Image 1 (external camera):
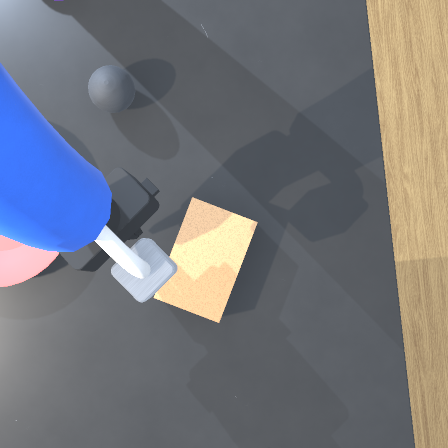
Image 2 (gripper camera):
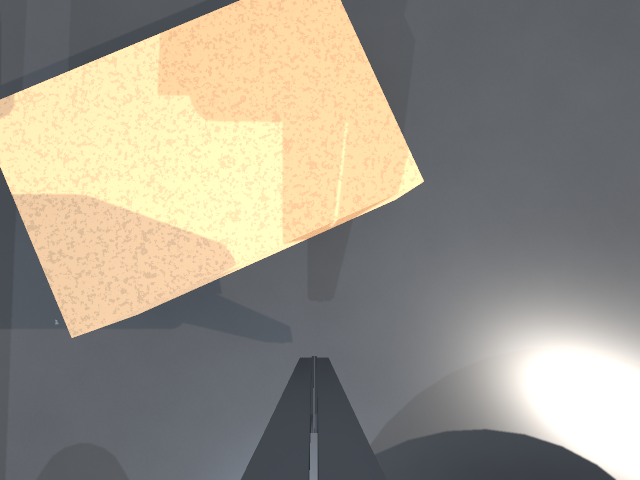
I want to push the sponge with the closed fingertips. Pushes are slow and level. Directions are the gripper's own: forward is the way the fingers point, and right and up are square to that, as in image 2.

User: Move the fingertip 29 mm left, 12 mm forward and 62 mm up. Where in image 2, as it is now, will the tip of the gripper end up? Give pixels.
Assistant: [233, 180]

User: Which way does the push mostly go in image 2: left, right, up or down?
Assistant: up

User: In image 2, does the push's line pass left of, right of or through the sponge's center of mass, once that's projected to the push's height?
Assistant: Through it

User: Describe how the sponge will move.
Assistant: It slides along with almost no turn.
